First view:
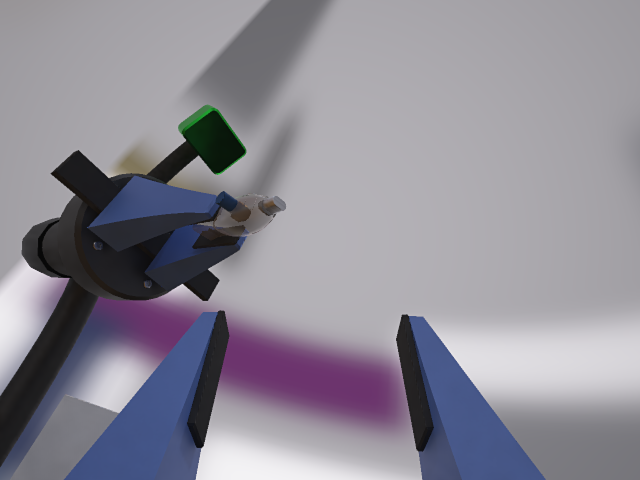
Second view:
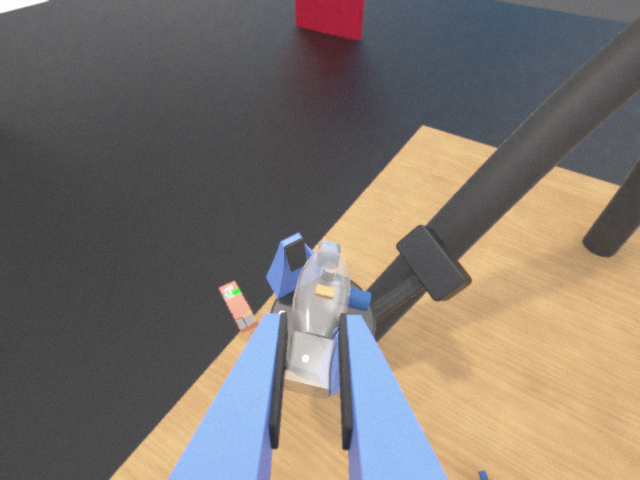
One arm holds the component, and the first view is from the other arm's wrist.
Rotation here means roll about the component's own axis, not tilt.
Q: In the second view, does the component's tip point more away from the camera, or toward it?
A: away

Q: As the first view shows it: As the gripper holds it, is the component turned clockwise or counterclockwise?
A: counterclockwise

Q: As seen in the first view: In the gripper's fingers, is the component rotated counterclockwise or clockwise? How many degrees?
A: counterclockwise, 10.6°
